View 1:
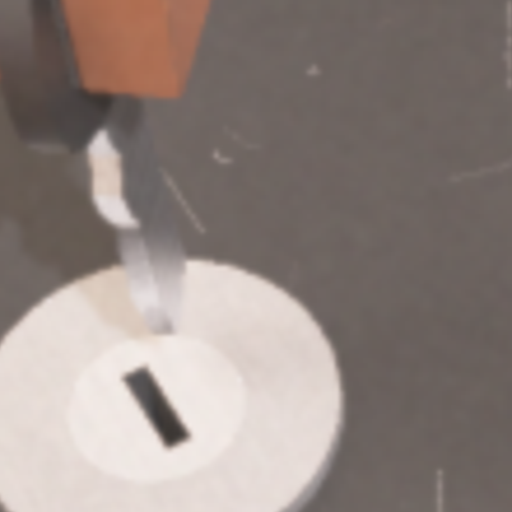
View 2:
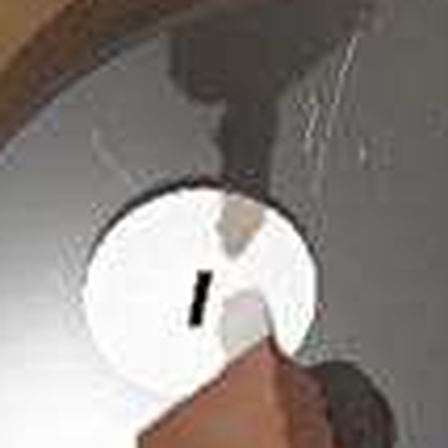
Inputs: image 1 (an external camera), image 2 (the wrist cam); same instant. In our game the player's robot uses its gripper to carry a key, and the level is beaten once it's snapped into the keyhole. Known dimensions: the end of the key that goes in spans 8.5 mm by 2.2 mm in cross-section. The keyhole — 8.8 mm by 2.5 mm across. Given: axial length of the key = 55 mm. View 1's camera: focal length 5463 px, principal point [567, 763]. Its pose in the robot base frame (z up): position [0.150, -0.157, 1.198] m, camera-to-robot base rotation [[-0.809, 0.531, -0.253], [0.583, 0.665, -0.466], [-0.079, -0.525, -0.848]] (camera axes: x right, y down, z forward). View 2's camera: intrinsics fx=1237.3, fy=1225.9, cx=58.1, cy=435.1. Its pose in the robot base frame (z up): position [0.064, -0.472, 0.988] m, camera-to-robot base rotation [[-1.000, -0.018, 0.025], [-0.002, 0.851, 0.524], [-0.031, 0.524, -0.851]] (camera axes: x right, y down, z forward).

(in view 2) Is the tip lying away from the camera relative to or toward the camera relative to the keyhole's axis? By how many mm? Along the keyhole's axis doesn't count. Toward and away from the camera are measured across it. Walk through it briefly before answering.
View 2: tip at [233, 302], keyhole at [199, 299]
View 1: tip at [166, 322], keyhole at [156, 407]
Let g be the gap along the axis, d the offset away from view 2's camera, and s the offset to the right in view 2
s ≈ 4.1 mm
In view 2 it looks 1.1 mm out along the axis: 0.43 g + 0.9 d - 0.03 s = 1.1
In view 1 it looks 6.5 mm out along the axis: 0.6 g - 0.66 d + 0.46 s = 6.5
Solving: g = 6.0 mm, d = -1.5 mm
=> toward, 1.5 mm
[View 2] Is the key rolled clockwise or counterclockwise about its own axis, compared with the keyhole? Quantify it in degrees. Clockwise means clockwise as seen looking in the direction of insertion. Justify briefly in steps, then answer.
Across its tip, its midline runs from [225, 308] to [241, 296]
Matched to the keyhole, that would run from [231, 311] to [235, 293]
So it's rolled about 40° clockwise
=> clockwise, 40 degrees
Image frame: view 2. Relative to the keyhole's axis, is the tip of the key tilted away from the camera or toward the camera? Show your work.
If it were straight, the key would be seen about 26° from end-on
It's seen about 23° from end-on
Its rear end leans 26 - 23 = 3° toward the camera, so its tip points away from the camera
=> away
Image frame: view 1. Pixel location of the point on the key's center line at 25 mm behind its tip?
[109, 121]
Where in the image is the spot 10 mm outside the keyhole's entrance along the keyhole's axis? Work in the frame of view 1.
[138, 334]
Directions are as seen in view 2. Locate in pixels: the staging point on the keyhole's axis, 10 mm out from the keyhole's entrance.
[205, 333]
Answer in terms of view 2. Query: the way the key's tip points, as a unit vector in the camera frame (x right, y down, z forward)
[0.04, -0.48, 0.87]
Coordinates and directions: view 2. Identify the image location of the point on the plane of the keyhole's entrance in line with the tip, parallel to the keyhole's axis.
[228, 282]
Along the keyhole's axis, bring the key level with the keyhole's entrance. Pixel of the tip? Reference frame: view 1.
[177, 365]
